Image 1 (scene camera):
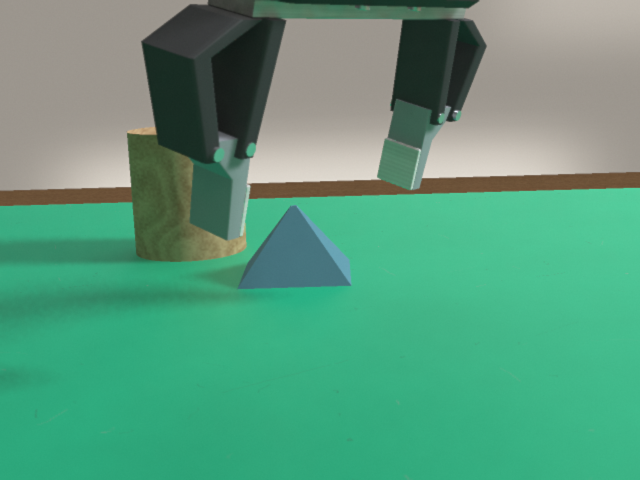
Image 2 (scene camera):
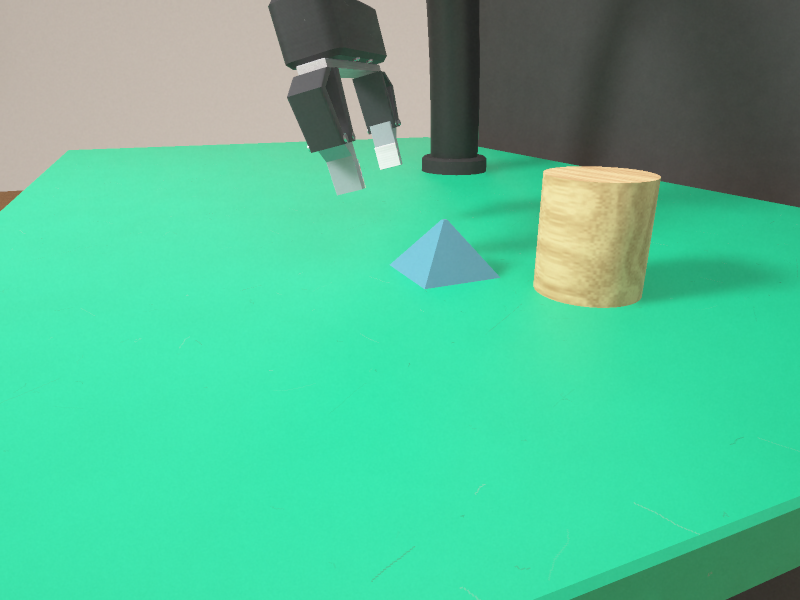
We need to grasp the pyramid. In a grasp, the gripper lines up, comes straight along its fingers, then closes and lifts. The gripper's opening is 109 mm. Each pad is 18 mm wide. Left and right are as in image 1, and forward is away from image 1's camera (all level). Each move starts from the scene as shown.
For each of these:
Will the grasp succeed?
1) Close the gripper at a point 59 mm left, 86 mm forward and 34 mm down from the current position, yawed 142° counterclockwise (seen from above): No.
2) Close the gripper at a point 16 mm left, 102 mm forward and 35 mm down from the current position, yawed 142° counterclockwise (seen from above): No.
